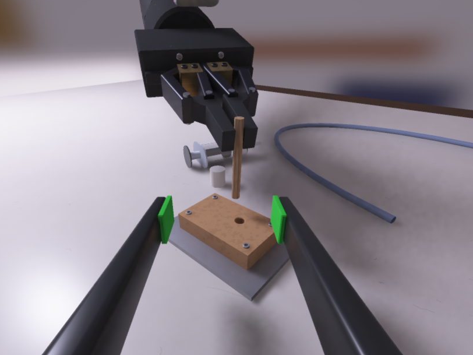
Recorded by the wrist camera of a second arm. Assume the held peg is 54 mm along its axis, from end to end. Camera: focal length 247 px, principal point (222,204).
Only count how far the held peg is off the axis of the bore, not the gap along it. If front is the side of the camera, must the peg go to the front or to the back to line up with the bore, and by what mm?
To the front, 9.6 mm.
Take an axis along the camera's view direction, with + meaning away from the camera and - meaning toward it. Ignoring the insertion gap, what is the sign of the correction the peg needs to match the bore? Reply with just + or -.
-
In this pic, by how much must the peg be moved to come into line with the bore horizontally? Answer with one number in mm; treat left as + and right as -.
-3.4 mm
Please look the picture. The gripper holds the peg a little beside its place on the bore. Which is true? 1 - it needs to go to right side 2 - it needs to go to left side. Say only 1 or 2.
1
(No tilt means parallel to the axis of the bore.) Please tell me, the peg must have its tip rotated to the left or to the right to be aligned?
To the right.
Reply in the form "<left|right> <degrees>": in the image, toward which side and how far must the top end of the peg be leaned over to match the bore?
left 2
